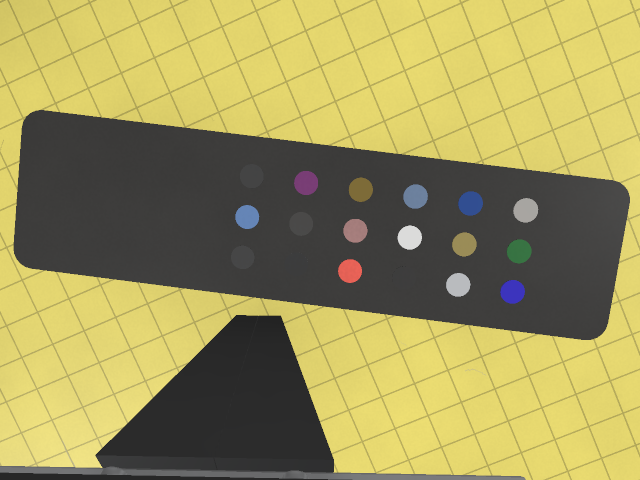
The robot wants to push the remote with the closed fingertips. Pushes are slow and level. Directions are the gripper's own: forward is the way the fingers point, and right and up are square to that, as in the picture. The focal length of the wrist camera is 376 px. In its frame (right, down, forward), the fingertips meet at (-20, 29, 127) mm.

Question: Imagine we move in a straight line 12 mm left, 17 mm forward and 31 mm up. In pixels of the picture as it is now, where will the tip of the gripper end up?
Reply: (224, 220)

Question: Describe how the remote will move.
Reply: It slides, and turns clockwise by about 15° (seen from above).
